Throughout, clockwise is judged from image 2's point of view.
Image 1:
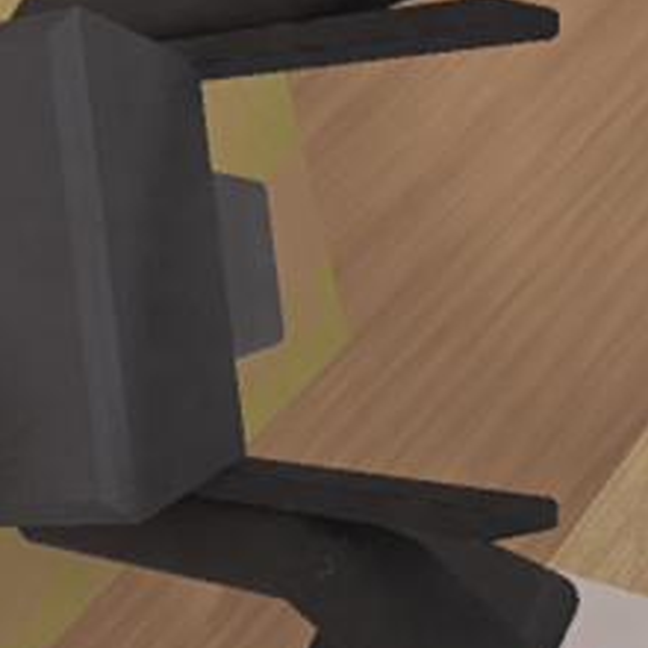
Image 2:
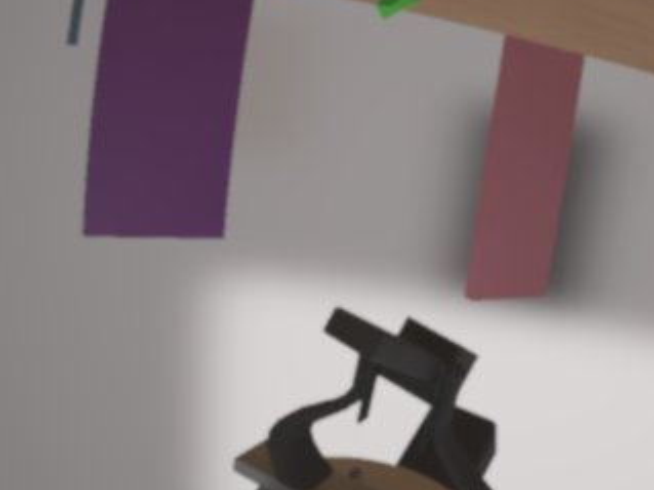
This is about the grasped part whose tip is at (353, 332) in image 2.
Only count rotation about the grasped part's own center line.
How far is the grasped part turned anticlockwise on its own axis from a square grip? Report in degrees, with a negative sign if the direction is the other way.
-6.9
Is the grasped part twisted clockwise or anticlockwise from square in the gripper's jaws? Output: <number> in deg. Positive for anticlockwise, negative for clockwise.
-6.9
